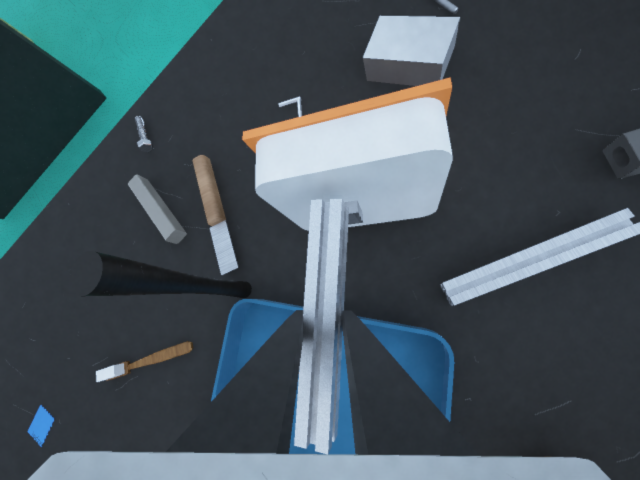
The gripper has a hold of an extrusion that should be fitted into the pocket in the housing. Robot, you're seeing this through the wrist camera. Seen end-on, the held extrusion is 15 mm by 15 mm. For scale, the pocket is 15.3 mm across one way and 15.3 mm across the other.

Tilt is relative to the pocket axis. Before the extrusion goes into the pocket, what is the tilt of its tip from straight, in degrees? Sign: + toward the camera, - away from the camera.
+6°

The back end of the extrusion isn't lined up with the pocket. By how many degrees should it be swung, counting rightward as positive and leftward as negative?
+7°

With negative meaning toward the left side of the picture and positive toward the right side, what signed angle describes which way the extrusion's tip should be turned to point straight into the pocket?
-7°

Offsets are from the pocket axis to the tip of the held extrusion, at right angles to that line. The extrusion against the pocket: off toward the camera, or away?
toward the camera

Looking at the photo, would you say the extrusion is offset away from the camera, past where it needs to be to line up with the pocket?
No

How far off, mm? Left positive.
6.7 mm

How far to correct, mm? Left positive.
-6.7 mm

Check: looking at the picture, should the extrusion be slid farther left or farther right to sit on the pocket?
Farther right
